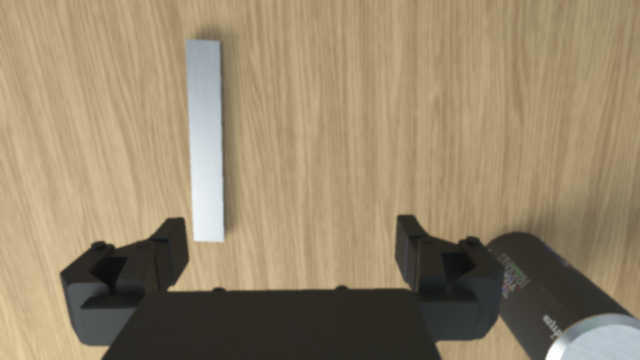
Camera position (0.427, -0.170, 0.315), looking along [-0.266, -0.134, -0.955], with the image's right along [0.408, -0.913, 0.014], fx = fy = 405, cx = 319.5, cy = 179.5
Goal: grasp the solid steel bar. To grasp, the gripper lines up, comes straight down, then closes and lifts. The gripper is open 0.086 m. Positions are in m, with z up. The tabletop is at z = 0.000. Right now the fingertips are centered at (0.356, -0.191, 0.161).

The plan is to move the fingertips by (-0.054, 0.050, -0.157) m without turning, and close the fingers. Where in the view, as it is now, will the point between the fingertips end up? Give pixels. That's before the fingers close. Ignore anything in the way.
(218, 186)

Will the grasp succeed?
Yes.
